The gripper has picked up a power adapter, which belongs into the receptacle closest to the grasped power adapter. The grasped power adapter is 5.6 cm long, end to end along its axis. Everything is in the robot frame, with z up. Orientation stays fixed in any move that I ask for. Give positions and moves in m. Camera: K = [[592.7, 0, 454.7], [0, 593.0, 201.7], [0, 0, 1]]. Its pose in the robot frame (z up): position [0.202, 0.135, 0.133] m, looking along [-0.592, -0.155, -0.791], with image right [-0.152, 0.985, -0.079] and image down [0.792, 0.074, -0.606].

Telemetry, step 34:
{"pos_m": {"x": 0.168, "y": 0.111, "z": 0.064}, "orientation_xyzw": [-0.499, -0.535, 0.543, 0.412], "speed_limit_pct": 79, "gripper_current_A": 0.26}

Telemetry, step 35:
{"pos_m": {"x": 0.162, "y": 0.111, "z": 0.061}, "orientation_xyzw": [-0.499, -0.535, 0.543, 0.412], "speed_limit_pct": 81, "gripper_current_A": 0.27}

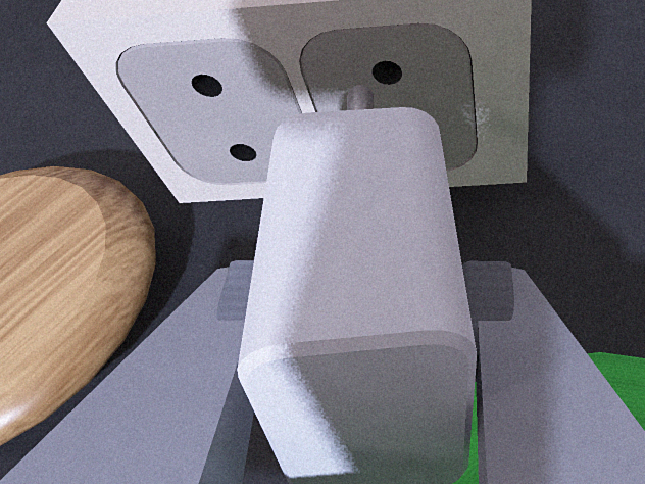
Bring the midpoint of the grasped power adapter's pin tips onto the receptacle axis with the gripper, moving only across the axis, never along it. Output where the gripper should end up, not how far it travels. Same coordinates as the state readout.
{"x": 0.161, "y": 0.115, "z": 0.057}

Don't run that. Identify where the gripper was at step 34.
{"x": 0.168, "y": 0.111, "z": 0.064}

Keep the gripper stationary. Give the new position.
{"x": 0.162, "y": 0.111, "z": 0.061}
